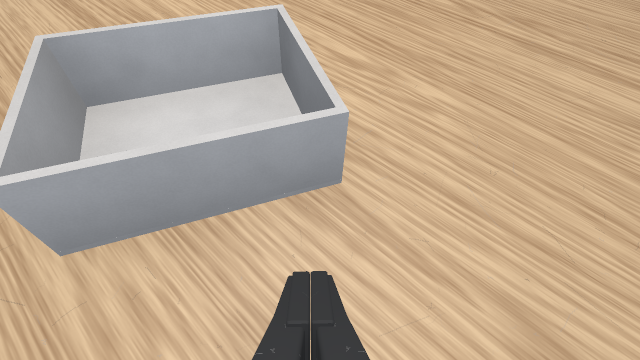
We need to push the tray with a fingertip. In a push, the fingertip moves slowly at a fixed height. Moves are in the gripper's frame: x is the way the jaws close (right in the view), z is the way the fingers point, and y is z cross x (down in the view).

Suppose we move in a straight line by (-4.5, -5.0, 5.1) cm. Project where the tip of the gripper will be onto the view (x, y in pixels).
(211, 152)

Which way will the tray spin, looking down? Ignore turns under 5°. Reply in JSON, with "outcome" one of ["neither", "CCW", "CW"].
{"outcome": "neither"}

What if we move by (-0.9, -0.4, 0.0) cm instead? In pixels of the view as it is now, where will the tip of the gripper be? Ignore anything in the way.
(283, 299)
